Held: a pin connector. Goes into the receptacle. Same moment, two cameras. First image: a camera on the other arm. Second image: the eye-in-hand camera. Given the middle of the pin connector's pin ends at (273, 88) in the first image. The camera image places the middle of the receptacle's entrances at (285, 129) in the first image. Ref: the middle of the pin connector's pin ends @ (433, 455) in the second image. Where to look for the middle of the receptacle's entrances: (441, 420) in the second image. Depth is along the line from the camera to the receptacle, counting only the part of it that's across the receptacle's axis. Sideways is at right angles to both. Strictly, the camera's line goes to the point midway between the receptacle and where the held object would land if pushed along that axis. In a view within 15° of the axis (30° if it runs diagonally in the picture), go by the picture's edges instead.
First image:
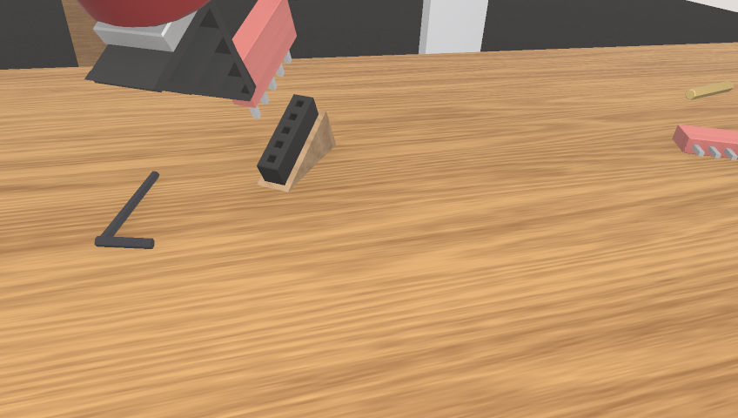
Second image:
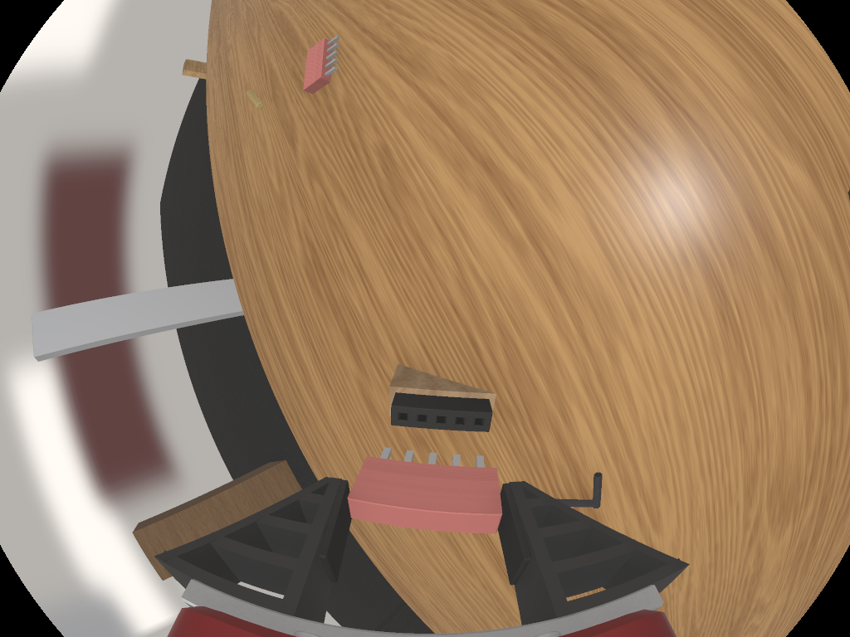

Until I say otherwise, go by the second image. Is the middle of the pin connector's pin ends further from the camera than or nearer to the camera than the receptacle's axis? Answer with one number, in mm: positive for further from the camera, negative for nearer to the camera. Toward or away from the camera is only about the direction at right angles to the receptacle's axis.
-0.6
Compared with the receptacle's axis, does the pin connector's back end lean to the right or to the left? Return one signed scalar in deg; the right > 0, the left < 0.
-3
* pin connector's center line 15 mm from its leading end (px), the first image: (263, 58)
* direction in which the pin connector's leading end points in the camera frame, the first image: [0.10, 0.54, 0.83]
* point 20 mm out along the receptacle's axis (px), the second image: (440, 449)
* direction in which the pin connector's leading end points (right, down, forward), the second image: [0.12, -0.22, 0.97]
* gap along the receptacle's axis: 24.1 mm
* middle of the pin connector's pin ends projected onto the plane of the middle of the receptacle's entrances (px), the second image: (435, 418)
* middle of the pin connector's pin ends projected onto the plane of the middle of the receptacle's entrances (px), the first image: (288, 126)
